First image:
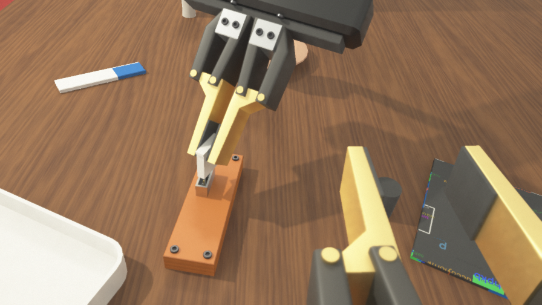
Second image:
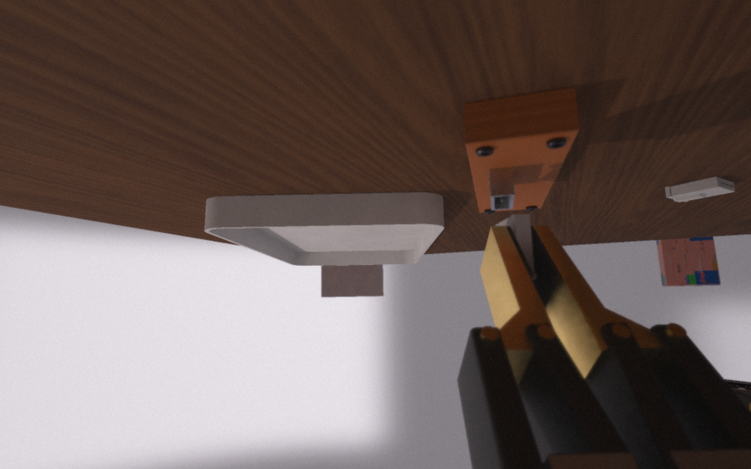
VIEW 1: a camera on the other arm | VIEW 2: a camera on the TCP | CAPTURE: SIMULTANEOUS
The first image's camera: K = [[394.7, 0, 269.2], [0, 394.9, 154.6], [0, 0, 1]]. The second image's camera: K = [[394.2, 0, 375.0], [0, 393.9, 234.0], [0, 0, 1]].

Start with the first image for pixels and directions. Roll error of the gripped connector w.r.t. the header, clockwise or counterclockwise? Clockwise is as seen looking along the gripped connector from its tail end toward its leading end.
clockwise

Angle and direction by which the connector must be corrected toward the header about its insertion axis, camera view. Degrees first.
18.8° counterclockwise

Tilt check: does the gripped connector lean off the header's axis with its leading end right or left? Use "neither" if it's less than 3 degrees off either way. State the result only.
neither

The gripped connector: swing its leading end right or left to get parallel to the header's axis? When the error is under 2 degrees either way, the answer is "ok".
ok

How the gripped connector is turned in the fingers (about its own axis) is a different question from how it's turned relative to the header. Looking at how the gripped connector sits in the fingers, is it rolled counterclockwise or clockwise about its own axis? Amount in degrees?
0.0 degrees

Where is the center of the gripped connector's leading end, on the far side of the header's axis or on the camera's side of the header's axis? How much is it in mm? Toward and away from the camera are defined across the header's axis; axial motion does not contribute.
camera's side, 0.9 mm
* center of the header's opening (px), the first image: (205, 174)
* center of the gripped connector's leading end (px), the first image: (209, 169)
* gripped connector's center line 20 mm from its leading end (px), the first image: (208, 147)
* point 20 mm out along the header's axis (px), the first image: (204, 154)
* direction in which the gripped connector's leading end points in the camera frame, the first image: [-0.09, 0.74, 0.67]
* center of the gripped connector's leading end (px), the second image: (511, 219)
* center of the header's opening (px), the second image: (502, 203)
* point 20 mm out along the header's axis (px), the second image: (505, 254)
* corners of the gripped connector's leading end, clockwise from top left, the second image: (495, 224), (514, 213), (529, 213), (508, 224)
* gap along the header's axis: 6.6 mm
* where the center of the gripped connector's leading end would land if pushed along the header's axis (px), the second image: (510, 202)
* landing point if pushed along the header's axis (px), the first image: (209, 175)
